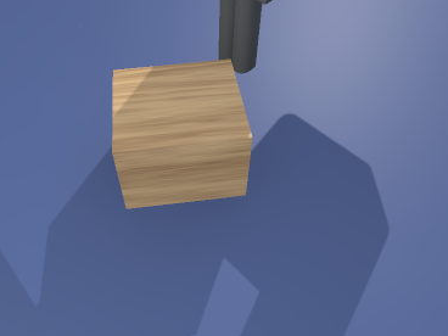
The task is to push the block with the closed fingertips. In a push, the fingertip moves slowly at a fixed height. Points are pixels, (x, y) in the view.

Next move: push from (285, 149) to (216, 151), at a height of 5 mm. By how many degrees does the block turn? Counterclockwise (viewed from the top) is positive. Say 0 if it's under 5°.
0
